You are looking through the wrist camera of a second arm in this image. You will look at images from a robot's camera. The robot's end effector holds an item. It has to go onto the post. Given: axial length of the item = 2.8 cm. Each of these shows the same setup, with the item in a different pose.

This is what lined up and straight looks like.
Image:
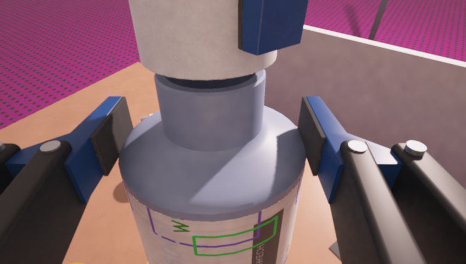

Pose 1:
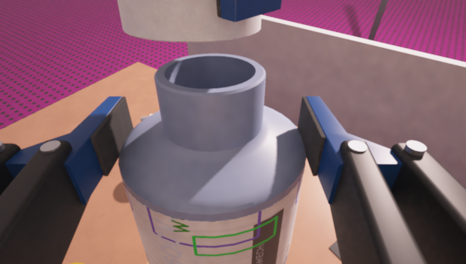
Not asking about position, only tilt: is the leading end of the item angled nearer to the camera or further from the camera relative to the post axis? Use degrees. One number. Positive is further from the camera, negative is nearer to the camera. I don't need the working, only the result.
-2

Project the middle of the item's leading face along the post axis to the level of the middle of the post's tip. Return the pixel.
(197, 65)

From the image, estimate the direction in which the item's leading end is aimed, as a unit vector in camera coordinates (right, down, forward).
[-0.02, 0.86, 0.51]

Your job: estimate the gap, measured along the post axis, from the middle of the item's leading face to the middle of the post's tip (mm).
12.3 mm

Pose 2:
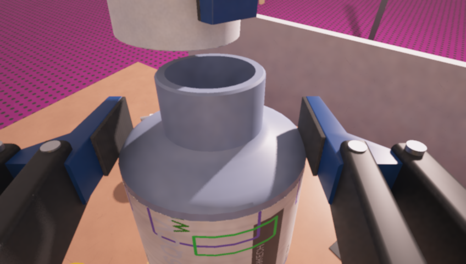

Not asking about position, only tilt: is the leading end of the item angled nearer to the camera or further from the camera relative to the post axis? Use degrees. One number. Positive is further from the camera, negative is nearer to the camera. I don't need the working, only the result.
2

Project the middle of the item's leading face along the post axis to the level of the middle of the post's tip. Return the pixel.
(182, 58)

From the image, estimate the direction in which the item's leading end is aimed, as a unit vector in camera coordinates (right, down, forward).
[-0.05, 0.82, 0.56]

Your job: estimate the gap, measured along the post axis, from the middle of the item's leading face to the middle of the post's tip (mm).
9.2 mm

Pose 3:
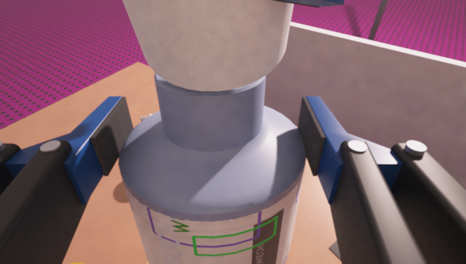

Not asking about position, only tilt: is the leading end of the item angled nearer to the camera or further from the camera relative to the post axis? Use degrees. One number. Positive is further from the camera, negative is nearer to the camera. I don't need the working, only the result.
23

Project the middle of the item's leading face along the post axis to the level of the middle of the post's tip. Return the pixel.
(216, 73)

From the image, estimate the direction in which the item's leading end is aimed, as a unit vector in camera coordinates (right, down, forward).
[0.02, 0.55, 0.83]

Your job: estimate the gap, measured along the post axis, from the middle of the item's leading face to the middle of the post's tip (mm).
10.6 mm
